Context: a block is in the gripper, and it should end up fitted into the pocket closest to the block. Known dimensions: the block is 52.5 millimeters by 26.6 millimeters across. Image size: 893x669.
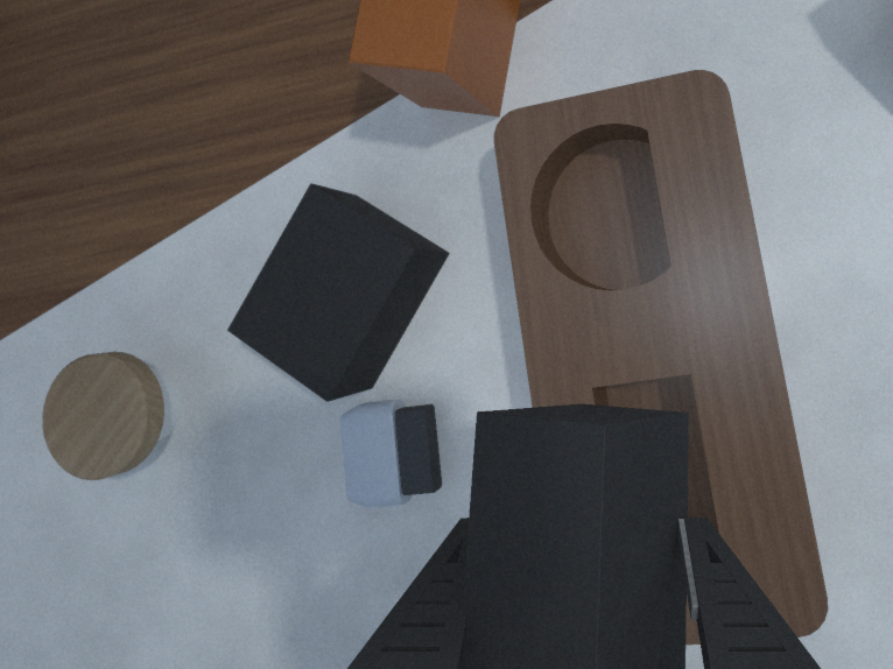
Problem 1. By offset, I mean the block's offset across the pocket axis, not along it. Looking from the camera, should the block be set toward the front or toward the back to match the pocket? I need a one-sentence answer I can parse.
It should be set toward the front.

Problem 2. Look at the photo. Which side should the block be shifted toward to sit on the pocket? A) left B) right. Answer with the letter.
B

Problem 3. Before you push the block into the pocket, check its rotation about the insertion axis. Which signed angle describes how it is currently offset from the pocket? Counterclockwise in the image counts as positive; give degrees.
-10°

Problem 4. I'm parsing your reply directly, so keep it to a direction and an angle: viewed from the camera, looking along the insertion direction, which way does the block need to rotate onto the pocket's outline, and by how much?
counterclockwise 10°

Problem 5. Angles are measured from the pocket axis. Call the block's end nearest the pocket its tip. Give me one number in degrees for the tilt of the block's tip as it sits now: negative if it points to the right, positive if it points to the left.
-19°

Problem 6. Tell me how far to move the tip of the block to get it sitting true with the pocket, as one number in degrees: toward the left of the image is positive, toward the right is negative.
19°
